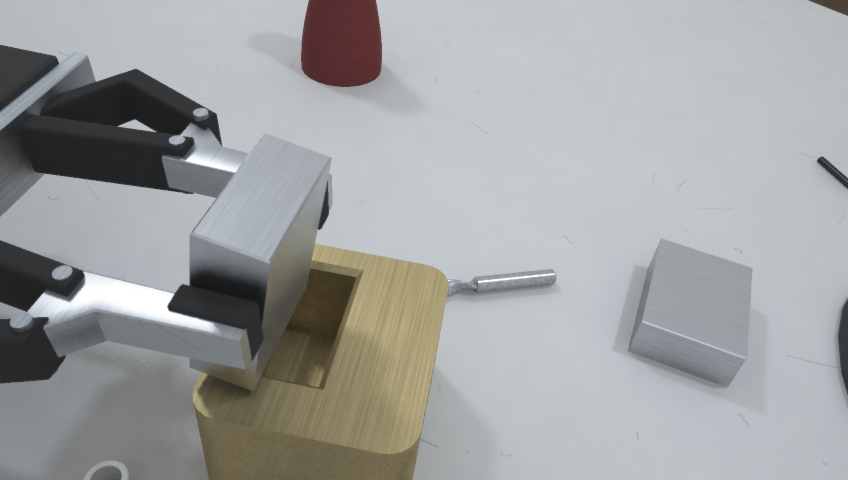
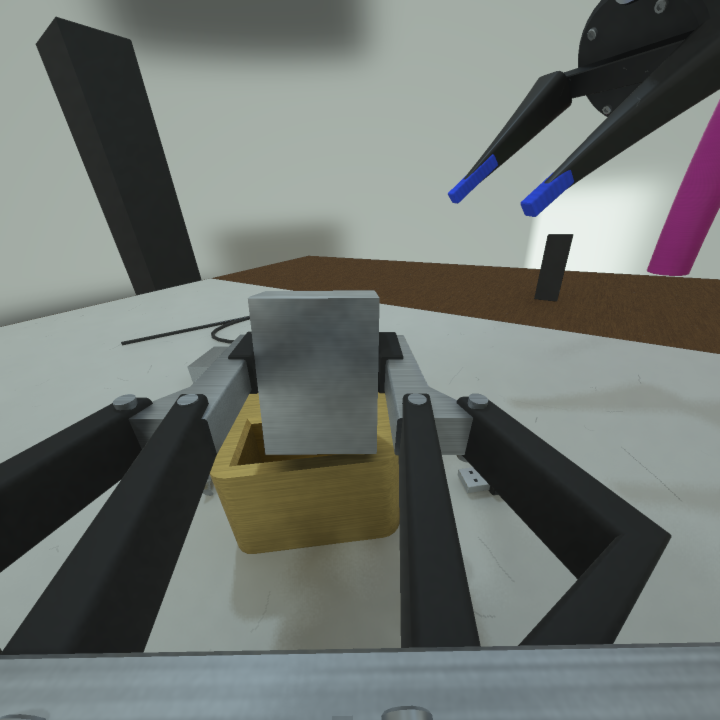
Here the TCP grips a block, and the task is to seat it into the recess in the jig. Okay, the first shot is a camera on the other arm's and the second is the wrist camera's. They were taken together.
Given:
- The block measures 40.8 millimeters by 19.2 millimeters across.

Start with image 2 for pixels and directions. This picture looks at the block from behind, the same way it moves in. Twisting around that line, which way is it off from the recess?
Clockwise.
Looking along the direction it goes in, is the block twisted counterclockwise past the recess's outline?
No.
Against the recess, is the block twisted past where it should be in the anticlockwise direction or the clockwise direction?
clockwise
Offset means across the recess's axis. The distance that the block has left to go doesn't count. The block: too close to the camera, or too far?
Too close
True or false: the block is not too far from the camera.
True
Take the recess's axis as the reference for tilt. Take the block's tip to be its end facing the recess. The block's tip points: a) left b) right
a
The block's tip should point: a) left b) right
b
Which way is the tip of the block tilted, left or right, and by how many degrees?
Left, 5.4 degrees
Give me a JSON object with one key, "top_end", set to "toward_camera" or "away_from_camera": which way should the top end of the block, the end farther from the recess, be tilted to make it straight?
{"top_end": "toward_camera"}
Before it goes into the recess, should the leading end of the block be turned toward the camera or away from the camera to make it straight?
away
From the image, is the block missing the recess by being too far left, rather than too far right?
No
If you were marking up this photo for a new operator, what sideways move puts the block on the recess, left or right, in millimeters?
Left, 10 mm
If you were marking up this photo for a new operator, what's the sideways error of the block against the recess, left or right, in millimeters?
Right, 10 mm
